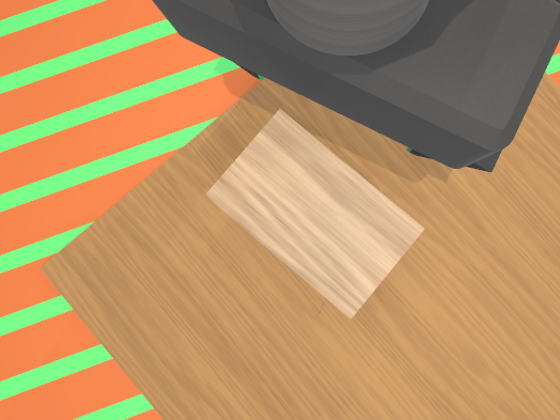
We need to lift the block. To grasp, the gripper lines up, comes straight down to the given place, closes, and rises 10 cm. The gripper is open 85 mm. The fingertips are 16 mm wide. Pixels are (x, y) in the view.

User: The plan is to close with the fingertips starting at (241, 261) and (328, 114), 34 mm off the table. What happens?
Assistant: It's held firmly, and lifts cleanly.
